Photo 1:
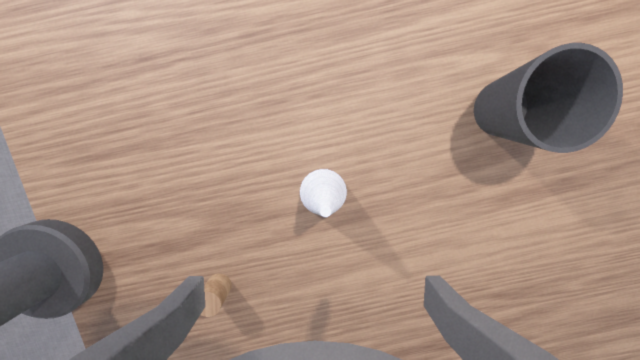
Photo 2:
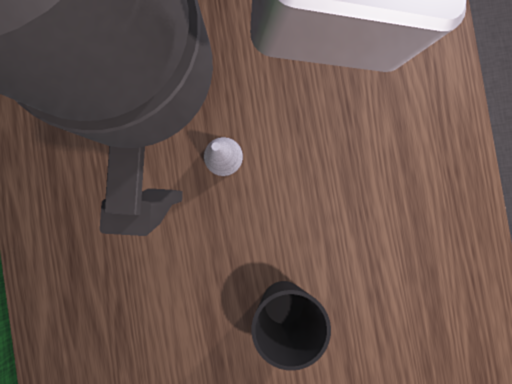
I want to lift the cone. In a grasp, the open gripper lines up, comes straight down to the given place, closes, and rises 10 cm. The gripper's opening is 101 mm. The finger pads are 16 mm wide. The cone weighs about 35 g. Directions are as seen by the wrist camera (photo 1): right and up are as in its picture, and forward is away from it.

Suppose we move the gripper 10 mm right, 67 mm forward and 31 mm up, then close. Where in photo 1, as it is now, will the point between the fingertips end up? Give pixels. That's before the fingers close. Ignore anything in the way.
[331, 209]

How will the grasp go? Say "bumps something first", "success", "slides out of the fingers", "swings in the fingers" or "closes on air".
closes on air

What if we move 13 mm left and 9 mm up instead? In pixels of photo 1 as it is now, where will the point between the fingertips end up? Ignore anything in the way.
[286, 272]

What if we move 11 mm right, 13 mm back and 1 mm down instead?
[340, 305]

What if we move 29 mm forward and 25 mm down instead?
[316, 317]

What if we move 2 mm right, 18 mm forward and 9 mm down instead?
[318, 296]
